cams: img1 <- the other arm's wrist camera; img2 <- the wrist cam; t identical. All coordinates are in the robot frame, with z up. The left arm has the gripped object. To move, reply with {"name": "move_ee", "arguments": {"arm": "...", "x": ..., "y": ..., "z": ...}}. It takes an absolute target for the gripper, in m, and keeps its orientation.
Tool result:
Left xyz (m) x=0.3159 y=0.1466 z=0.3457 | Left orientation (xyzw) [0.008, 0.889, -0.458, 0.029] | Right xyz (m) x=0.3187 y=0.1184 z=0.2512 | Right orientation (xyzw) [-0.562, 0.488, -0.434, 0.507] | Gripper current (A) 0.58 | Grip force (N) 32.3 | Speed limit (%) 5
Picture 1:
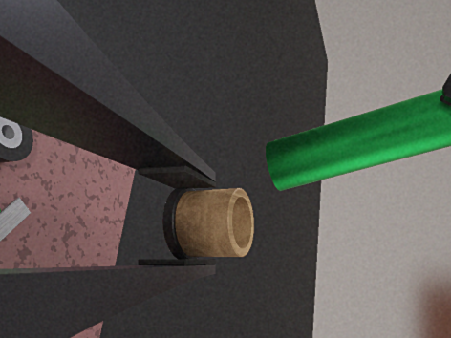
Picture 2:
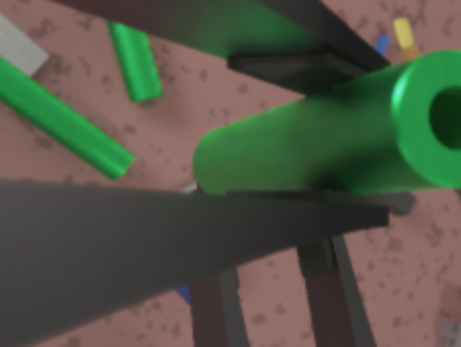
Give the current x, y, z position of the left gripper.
x=0.3159 y=0.1466 z=0.3457
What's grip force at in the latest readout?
32.3 N
